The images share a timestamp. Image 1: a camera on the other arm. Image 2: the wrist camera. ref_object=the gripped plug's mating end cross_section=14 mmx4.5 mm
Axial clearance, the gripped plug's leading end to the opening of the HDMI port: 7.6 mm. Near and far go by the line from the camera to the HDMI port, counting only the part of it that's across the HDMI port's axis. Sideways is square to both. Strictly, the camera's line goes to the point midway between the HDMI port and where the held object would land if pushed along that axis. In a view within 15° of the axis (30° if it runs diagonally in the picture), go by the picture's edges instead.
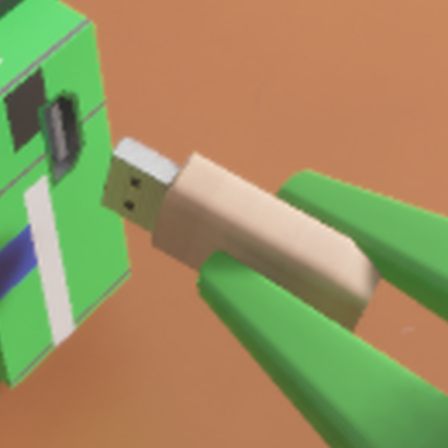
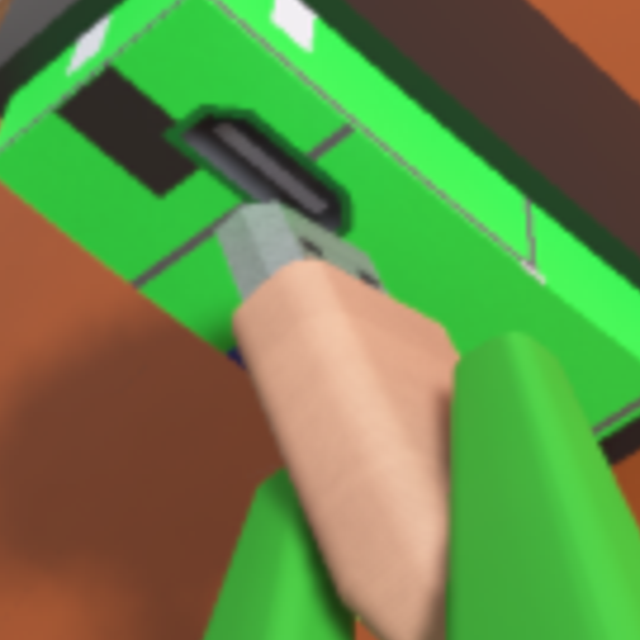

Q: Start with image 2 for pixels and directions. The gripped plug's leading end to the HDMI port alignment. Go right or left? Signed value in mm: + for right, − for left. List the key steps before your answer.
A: Leading end at [302, 246], HDMI port at [270, 175]
Gap along the axis ≈ 7.6 mm
Pushed straight in, it lands at [308, 184]
Its miss has a component of 39.3 px right
Scale that way ≈ 12.89 px/mm
Offset = 39.3 / 12.89 = 3.0 mm
Final answer: -3.0
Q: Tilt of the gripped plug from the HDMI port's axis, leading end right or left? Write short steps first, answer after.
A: Leading end at [302, 246]
20 mm back along its center line: [392, 439]
If it were straight, that would be at [281, 442]
The difference has a component of 110.9 px right
At about 15.77 px/mm, that's 110.9 / 15.77 = 7.0 mm
Its back end leans asin(7.0 / 20) = 20° that way, so its leading end points left
Final answer: left
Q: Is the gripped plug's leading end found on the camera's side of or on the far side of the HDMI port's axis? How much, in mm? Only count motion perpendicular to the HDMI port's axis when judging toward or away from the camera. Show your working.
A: Image 2: leading end at [302, 246], HDMI port at [270, 175]
Image 1: leading end at [113, 166], HDMI port at [63, 134]
Let g be the gap along the axis, d the offset away from image 2's camera, and s the offset to the right in image 2
s ≈ 3.0 mm
In image 2 it looks 5.0 mm out along the axis: 0.62 g + 0.79 d - 0.02 s = 5.0
In image 1 it looks 8.1 mm out along the axis: 0.86 g + 0.1 d + 0.51 s = 8.1
Solving: g = 7.6 mm, d = 0.5 mm
Final answer: far side, 0.5 mm
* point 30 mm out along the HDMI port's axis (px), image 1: [229, 245]
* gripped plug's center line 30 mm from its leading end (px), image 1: [306, 275]
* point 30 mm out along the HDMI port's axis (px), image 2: [230, 459]
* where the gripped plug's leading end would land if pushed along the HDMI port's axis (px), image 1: [73, 139]
